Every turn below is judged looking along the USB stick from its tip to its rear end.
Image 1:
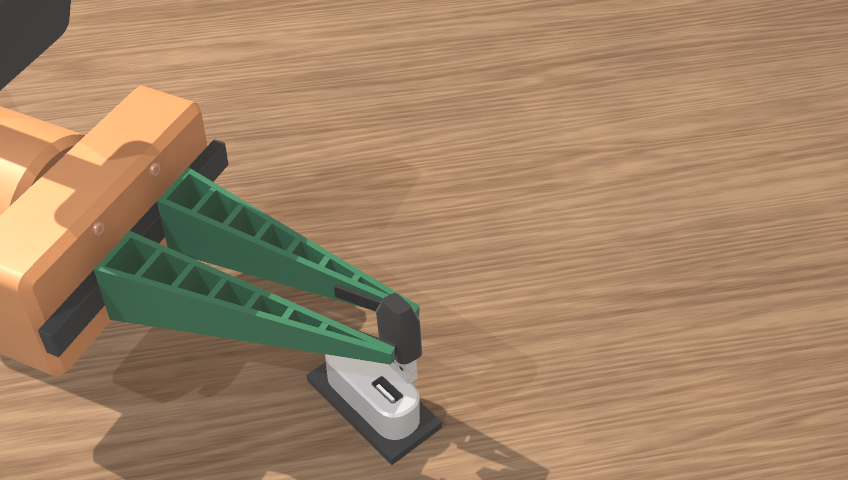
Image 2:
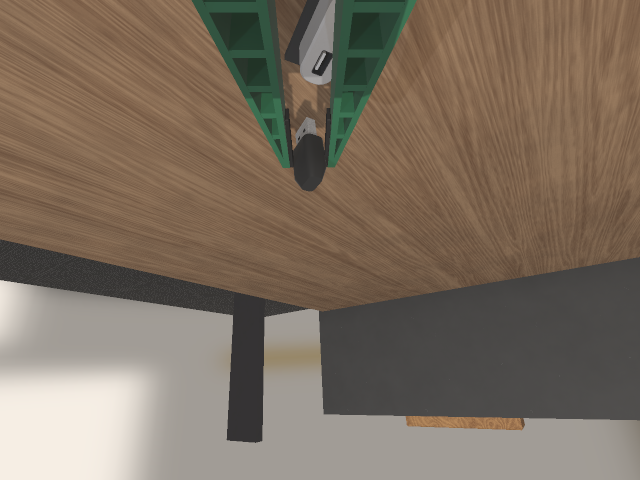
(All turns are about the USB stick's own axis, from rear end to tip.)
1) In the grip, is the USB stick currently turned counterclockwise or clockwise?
counterclockwise

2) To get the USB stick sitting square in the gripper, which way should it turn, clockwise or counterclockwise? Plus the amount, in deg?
clockwise, 28.9 degrees
